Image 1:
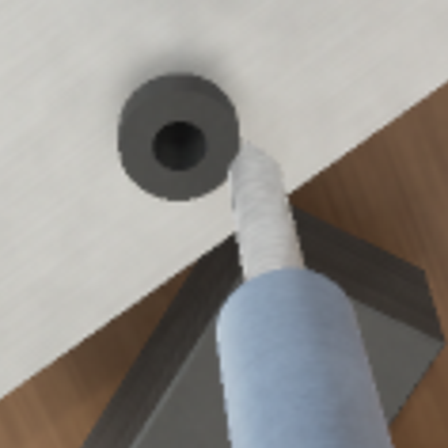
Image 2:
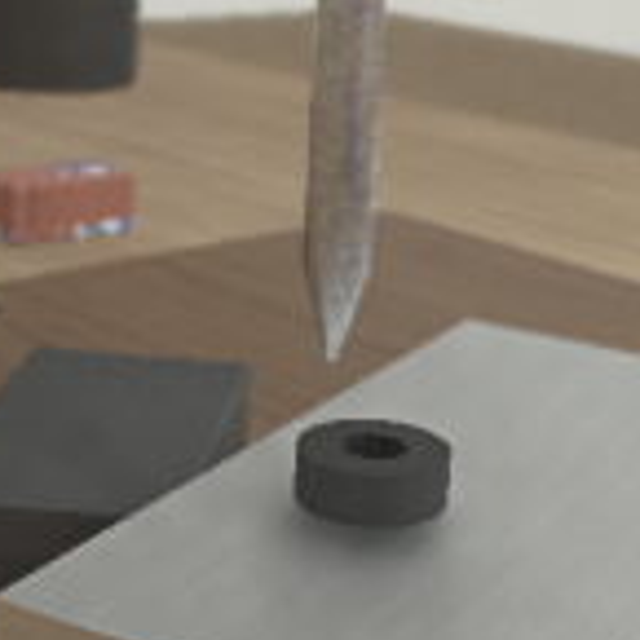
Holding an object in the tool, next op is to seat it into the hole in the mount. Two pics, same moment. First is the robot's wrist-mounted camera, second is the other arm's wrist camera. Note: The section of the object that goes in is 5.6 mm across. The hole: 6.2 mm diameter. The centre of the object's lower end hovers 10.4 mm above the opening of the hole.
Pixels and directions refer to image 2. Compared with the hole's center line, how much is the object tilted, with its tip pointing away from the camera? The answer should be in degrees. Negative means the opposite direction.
3

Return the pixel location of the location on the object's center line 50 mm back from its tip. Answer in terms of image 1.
x=299, y=390

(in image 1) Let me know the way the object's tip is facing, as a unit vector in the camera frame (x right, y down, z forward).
[-0.08, -0.30, 0.95]

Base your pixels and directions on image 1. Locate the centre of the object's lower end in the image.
x=247, y=144

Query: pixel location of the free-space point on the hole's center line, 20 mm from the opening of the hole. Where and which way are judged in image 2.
x=388, y=227

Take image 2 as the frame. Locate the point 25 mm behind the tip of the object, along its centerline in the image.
x=347, y=61

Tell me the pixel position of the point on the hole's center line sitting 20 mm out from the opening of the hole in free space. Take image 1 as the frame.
x=183, y=231

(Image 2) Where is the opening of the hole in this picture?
x=374, y=446

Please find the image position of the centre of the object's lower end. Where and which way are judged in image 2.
x=331, y=358

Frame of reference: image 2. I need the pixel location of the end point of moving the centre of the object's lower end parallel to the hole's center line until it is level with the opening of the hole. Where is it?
x=324, y=476

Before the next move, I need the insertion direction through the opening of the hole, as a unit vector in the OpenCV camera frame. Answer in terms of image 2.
[-0.06, 0.97, 0.23]

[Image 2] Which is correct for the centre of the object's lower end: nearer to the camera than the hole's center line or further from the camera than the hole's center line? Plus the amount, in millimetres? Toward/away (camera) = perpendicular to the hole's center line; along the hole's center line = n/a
nearer, 7.7 mm

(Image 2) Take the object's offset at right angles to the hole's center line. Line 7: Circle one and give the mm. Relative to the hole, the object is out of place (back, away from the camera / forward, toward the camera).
Forward, toward the camera, 7.7 mm

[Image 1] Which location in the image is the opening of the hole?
x=179, y=146

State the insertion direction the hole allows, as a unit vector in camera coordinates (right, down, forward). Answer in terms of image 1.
[-0.06, -0.34, 0.94]

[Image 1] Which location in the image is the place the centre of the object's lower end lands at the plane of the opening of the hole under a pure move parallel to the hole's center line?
x=242, y=104

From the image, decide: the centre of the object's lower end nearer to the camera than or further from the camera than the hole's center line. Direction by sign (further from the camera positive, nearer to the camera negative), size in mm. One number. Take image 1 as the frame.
-4.5

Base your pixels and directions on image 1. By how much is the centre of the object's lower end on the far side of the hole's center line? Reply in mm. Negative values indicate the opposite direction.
-4.5
